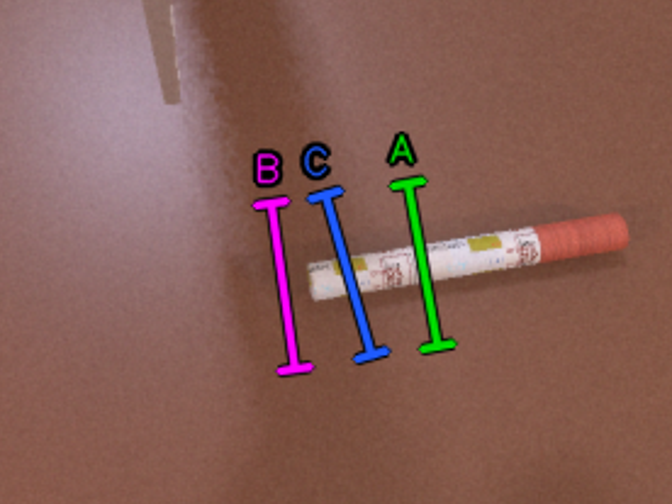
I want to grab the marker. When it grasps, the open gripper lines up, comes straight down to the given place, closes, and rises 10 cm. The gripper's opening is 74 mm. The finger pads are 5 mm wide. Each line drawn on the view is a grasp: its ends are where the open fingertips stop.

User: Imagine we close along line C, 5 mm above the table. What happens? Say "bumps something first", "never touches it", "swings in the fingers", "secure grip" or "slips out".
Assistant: secure grip
